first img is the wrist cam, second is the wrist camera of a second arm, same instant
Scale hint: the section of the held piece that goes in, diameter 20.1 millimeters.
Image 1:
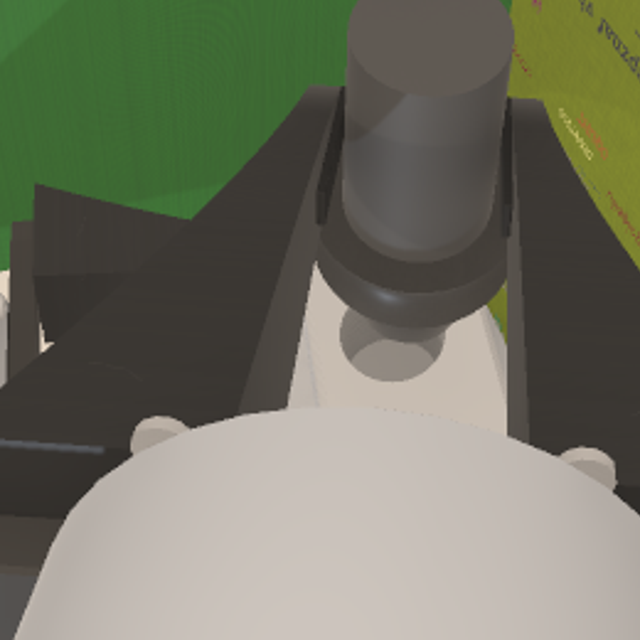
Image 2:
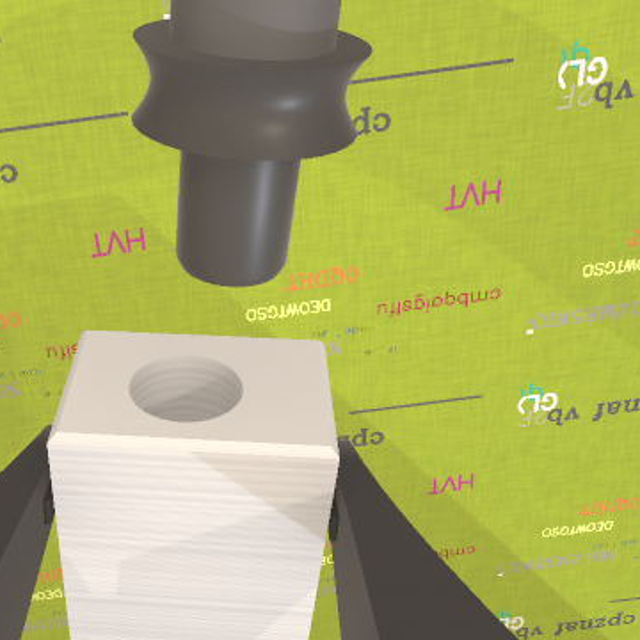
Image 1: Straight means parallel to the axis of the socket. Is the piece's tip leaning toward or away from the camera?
It's leaning away from the camera.
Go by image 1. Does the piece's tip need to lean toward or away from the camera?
It needs to lean toward the camera.
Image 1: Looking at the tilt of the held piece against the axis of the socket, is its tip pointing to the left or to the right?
Left
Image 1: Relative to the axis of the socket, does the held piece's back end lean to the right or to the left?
Right
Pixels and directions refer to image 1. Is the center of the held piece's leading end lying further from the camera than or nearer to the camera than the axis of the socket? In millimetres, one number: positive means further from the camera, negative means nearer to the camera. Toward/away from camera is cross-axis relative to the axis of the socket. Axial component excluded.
-7.0
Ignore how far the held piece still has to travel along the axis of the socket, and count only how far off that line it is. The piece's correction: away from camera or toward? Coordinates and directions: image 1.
Away from the camera.
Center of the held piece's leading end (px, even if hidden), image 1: [409, 299]
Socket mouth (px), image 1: [392, 332]
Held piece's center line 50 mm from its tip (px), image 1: [421, 153]
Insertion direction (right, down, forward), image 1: [-0.02, 0.67, 0.74]
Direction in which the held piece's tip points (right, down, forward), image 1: [-0.05, 0.65, 0.76]
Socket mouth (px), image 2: [185, 387]
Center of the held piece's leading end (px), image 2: [230, 263]
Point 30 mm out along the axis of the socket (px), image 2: [188, 249]
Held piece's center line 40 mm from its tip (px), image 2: [253, 21]
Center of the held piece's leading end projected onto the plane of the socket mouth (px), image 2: [223, 383]
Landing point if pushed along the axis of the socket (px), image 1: [408, 362]
